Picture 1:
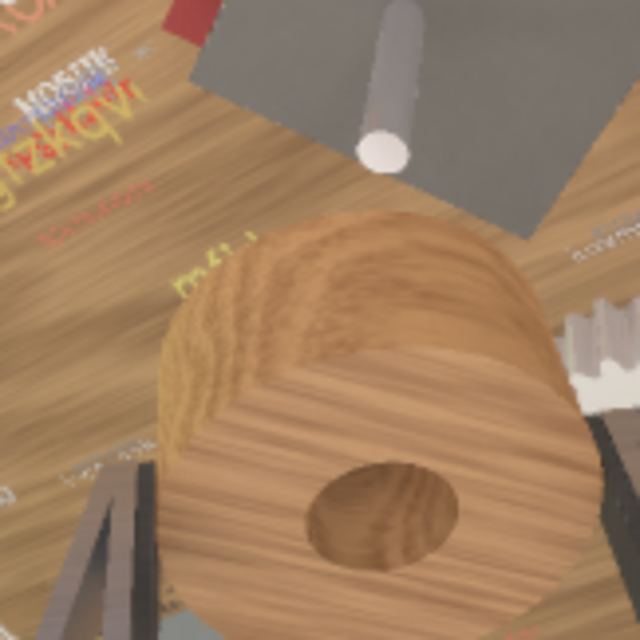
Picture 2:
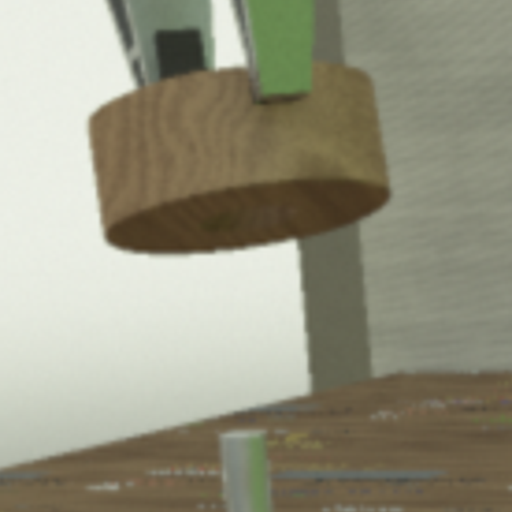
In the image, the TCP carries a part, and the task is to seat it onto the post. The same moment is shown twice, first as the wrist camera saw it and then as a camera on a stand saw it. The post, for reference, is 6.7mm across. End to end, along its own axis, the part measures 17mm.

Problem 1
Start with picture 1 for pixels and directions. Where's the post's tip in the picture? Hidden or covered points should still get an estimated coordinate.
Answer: [383, 152]
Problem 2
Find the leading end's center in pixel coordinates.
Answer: [354, 364]
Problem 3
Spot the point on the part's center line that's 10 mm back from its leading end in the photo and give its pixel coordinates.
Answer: [369, 448]
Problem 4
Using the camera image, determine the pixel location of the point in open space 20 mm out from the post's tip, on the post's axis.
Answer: [365, 264]
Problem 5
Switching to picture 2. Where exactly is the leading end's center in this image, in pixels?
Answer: [248, 219]
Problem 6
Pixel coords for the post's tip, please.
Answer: [242, 434]
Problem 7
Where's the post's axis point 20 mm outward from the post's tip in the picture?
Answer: [229, 295]
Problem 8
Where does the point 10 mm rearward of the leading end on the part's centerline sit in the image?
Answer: [237, 152]
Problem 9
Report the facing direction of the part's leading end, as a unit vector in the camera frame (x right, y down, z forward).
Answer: [0.17, 0.97, -0.19]
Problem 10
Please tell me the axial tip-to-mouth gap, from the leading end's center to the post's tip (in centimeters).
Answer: 3.06
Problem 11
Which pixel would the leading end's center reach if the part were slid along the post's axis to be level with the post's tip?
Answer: [267, 431]
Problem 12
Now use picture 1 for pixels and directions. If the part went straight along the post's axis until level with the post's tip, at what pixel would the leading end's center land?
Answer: [383, 176]
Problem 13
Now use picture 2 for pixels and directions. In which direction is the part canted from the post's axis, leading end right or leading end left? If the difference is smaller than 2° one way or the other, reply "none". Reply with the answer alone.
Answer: Right
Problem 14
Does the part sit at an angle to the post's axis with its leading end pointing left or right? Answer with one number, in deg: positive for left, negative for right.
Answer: -3
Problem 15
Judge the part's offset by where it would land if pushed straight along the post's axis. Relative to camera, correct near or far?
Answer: Near
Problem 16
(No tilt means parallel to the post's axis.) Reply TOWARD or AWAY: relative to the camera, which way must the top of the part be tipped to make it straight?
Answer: TOWARD
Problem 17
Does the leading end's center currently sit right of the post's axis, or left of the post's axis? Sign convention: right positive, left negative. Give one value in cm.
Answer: 0.37
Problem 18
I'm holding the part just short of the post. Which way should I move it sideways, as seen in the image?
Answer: Left.
